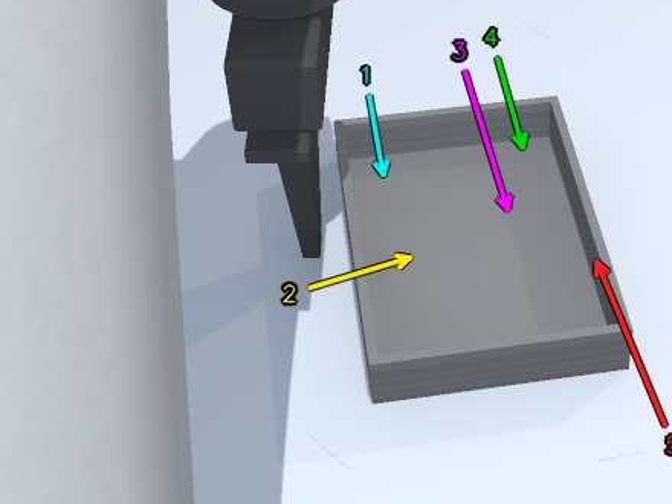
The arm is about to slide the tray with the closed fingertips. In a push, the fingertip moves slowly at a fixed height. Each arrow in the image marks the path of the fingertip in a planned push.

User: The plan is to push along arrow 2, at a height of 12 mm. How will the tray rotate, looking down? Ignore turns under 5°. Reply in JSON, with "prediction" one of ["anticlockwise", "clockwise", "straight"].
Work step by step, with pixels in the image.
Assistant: The push goes from (310, 287) to (409, 257).
In the image, it goes mostly right.
The center of mass is at (472, 245). Projected to the push's height, it's at (472, 237).
The push's line passes through the center of mass.
Pushing right, through the center of mass, slides it with almost no turn.
Answer: {"prediction": "straight"}
